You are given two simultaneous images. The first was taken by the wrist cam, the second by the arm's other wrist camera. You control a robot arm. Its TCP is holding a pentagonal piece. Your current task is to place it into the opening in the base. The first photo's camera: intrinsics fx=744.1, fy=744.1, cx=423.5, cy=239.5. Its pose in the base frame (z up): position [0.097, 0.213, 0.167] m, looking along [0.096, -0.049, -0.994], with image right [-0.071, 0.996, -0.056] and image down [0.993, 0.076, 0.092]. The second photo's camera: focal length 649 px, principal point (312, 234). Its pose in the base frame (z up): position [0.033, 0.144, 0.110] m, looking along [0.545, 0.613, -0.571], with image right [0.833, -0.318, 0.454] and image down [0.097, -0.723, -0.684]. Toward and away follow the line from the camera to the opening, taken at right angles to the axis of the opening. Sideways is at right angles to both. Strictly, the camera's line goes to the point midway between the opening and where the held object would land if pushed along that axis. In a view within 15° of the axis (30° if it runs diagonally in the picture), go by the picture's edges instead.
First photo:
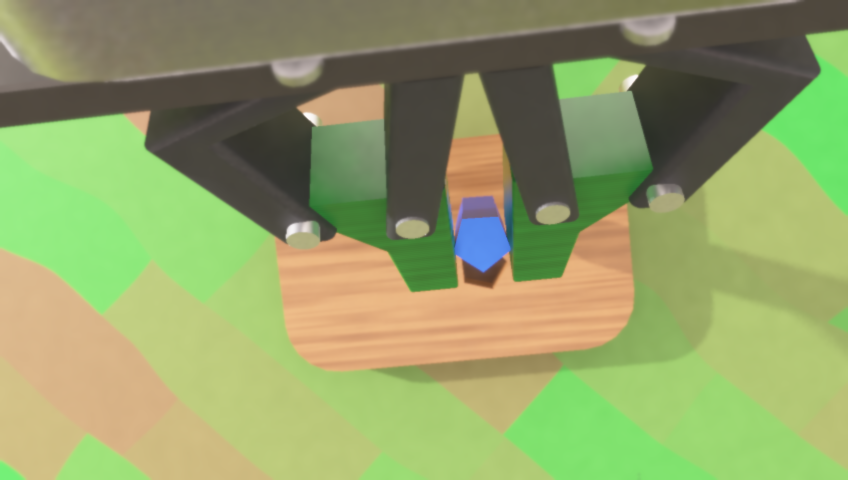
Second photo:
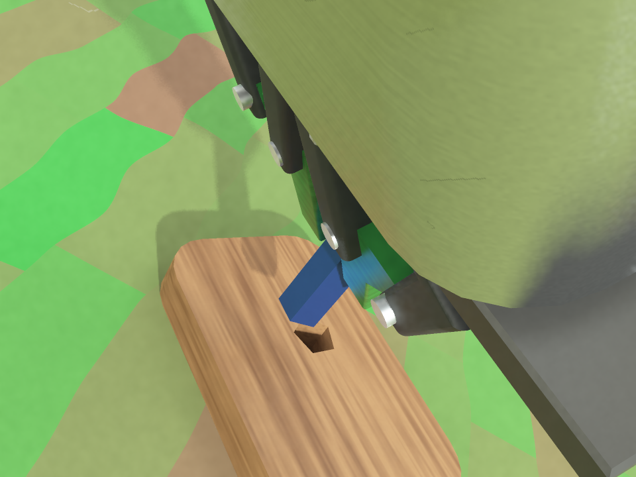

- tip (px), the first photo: (478, 216)
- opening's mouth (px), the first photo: (483, 266)
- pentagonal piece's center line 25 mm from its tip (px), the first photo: (481, 240)
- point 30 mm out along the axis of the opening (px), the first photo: (487, 288)
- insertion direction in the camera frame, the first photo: [0.06, -0.09, 0.99]
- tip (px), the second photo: (298, 309)
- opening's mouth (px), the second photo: (314, 335)
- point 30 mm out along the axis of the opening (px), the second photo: (382, 247)
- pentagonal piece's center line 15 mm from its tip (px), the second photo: (338, 262)
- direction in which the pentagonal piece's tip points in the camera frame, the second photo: [-0.53, 0.68, 0.51]
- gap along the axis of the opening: 11.6 mm
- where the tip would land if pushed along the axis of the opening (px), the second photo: (275, 342)
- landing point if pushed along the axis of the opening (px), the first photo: (477, 213)
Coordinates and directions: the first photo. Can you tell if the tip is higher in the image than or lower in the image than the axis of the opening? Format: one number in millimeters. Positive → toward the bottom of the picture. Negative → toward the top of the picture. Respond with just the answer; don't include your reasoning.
-11.2
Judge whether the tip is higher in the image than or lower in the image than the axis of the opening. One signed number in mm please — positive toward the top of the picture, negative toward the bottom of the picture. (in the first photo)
11.2
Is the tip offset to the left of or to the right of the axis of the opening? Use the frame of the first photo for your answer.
left
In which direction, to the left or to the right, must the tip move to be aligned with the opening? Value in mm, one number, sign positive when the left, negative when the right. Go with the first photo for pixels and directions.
-1.2
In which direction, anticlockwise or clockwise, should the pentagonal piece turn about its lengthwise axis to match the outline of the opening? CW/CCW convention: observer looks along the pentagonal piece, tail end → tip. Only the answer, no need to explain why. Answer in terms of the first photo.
anticlockwise
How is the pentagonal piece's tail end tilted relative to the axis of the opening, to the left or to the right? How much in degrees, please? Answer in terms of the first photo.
0°
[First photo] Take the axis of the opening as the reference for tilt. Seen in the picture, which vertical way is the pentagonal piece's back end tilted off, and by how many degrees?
Down, 5°
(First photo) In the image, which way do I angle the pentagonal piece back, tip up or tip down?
Tip down
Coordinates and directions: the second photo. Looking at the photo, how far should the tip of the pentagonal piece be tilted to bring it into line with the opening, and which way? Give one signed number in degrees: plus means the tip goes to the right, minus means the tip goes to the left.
3°
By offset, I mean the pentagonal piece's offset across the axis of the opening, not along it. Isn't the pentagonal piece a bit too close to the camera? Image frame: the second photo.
Yes
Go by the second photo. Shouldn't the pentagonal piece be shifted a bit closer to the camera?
No
